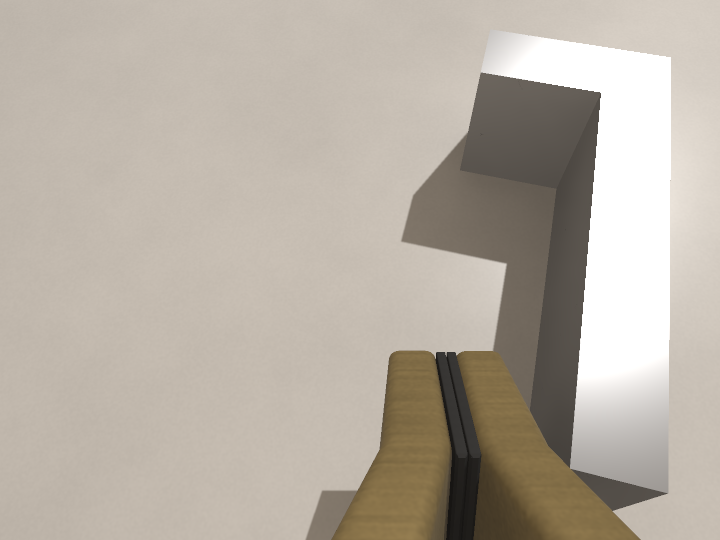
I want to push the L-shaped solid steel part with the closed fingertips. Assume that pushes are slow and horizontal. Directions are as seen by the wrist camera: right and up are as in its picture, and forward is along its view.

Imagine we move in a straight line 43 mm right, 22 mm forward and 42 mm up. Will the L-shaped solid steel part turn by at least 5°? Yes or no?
Yes

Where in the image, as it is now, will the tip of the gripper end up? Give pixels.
[621, 196]
